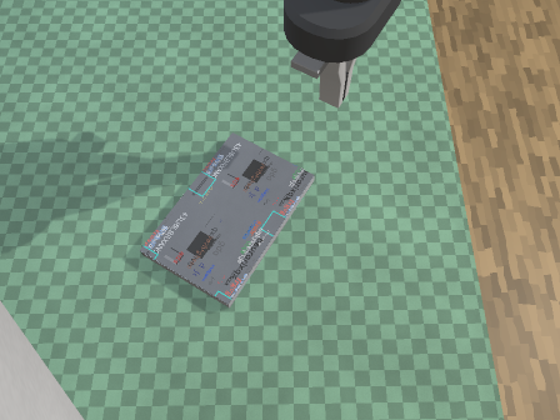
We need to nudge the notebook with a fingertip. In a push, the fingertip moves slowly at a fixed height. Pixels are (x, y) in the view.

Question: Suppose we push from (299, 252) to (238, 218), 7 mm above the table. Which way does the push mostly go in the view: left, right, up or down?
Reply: left

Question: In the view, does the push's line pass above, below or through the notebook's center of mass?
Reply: Through it

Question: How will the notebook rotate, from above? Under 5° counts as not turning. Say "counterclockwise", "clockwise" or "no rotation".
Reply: no rotation
